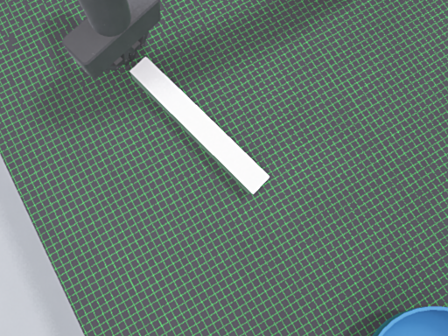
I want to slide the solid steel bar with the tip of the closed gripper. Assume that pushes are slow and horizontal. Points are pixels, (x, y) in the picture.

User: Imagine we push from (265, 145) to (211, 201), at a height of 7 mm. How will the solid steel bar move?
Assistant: It slides, and turns clockwise by about 40° (seen from above).
